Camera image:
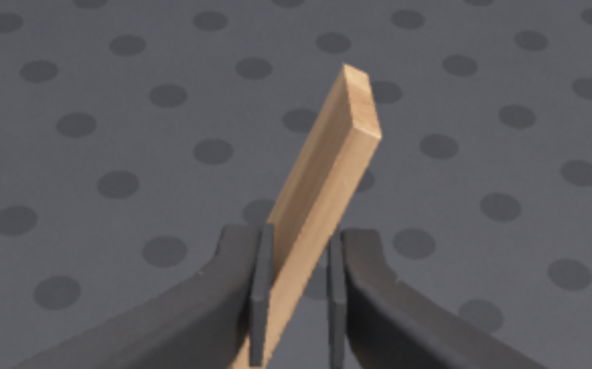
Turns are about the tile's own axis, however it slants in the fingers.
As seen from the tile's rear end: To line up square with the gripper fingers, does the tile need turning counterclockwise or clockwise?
Counterclockwise
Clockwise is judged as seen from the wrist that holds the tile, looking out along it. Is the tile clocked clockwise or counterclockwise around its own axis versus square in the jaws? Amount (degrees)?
Clockwise, 23°
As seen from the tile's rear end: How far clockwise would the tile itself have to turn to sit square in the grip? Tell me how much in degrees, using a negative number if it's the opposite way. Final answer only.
-23
